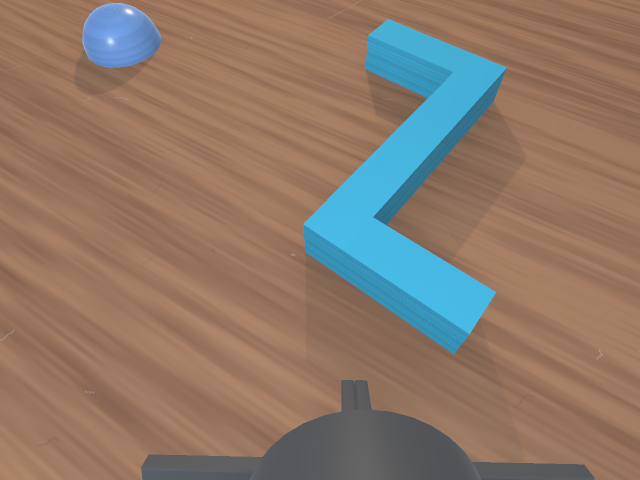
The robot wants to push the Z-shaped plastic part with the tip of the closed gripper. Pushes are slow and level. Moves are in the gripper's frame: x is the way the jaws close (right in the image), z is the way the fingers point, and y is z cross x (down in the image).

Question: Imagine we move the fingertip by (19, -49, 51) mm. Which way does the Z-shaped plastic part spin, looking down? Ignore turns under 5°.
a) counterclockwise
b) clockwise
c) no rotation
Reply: c

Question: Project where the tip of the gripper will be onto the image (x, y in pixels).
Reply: (389, 245)

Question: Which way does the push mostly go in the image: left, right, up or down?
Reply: up

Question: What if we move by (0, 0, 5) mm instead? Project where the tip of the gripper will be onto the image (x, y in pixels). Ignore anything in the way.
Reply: (353, 388)

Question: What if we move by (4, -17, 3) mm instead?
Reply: (364, 352)
